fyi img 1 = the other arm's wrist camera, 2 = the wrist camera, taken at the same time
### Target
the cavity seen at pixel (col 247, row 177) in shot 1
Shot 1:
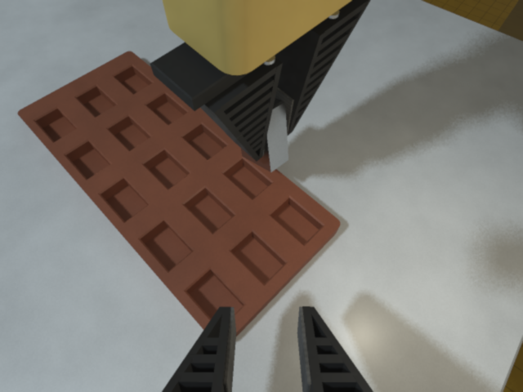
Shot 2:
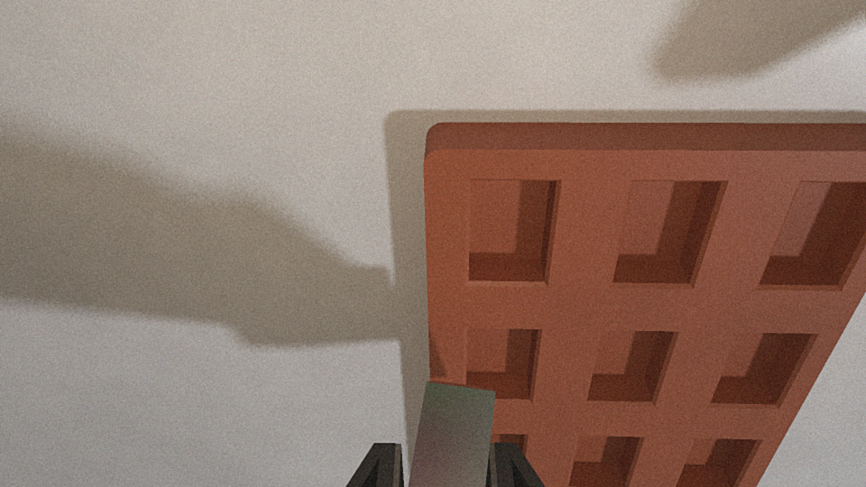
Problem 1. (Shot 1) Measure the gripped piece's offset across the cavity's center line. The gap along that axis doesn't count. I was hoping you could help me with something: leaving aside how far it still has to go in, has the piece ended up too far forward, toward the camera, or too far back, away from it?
back
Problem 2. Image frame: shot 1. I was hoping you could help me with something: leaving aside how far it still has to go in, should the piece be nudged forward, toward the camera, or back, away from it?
forward
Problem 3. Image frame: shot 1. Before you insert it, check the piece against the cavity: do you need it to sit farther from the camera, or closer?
Closer
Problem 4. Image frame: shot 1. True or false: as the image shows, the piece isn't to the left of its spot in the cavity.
True
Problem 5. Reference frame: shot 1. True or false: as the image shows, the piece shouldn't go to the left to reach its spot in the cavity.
False
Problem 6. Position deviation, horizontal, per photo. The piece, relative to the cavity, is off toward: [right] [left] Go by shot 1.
Right
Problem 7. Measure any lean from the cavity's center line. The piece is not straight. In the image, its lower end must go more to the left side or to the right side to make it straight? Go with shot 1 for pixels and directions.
left
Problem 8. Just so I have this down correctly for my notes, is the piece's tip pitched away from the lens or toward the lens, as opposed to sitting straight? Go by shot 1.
Toward
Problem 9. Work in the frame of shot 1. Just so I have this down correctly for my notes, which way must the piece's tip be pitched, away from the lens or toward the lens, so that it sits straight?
Away
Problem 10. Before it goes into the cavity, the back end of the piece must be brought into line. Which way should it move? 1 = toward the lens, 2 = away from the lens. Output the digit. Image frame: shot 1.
1
